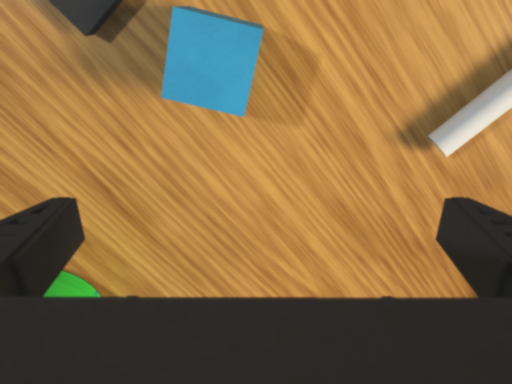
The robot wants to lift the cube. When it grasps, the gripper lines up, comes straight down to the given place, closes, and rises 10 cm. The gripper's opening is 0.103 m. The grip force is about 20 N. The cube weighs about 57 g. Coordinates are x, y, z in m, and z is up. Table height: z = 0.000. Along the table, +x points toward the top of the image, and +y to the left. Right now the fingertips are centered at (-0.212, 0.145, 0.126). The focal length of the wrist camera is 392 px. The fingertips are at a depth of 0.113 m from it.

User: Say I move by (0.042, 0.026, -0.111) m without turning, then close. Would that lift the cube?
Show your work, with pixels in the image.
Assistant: Open fingertips: (103, 34) and (310, 33)
Their height above the table: 0.015 m
Way in: clear.
The fingers overlap it by 0.025 m from their tips.
Width at the pads: 0.041 m
Once gripped, the pads press on it about 5° from head-on.
Weight: about 57 g
Center of mass: (214, 59), 0.013 m horizontally from the middle of where it's gripped
The pads can hold that.
Answer: Yes.
